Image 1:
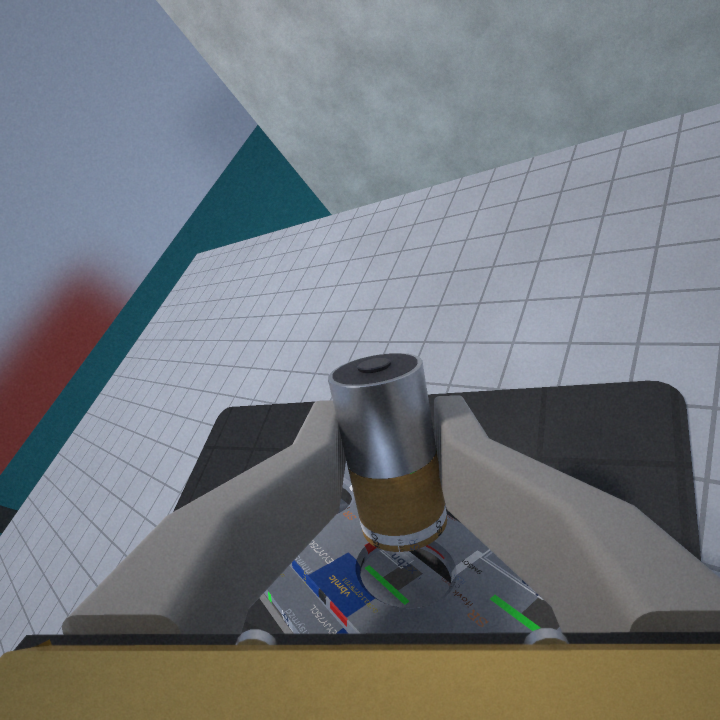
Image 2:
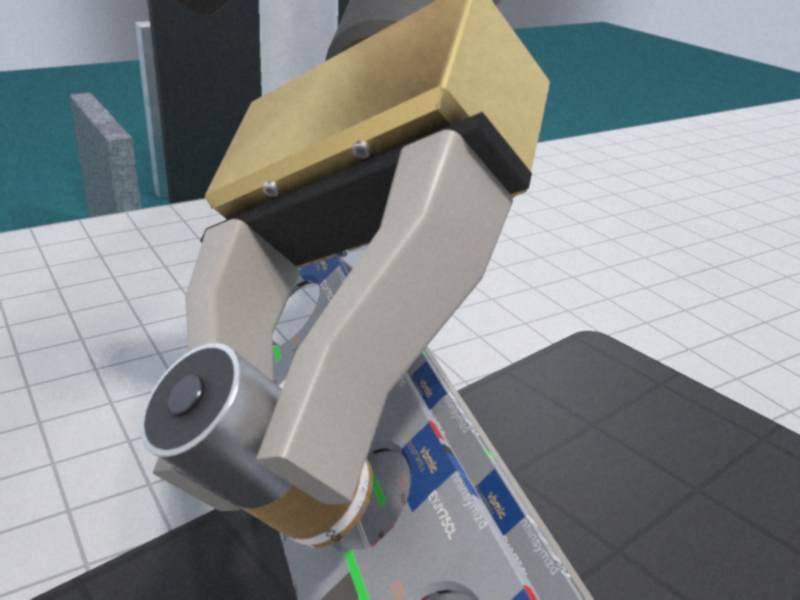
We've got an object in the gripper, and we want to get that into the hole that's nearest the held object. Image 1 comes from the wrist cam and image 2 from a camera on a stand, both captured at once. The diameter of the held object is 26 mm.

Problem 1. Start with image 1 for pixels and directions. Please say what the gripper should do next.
Tilt the object's tail end 10 degrees to the right, pivoting on its tip. Shift the object 1 mm to the right and 5 mm nearer to the camera. Then push it straight in.

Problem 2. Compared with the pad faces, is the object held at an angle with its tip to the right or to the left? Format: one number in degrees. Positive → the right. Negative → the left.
8
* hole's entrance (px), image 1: (405, 566)
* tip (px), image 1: (404, 522)
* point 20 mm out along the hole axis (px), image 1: (406, 509)
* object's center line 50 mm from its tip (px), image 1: (374, 367)
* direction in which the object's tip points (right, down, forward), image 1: [0.19, 0.94, 0.28]
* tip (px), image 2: (328, 496)
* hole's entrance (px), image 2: (365, 495)
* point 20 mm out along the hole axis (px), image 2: (310, 462)
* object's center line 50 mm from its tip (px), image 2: (188, 396)
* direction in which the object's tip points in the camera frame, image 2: [0.51, 0.56, 0.65]
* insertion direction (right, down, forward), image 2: [0.65, 0.53, 0.55]
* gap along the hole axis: 12 mm
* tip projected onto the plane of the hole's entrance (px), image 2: (361, 514)
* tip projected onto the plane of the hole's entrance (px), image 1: (403, 554)
